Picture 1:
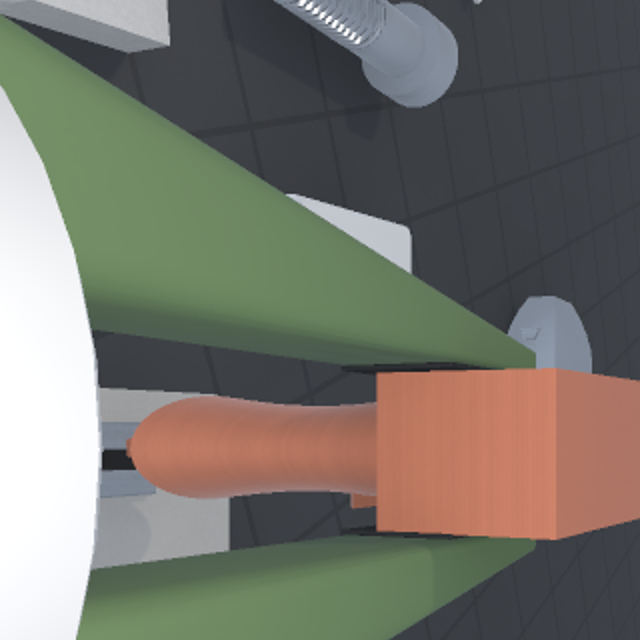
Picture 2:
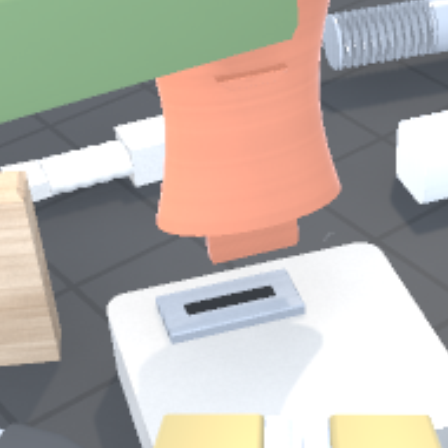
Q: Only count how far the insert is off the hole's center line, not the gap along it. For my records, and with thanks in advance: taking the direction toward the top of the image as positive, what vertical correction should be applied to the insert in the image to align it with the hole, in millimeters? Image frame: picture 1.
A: -2.6 mm
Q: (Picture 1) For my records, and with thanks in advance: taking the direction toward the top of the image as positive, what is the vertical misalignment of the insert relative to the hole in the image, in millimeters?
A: +2.6 mm
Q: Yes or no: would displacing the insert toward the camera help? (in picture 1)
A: Yes
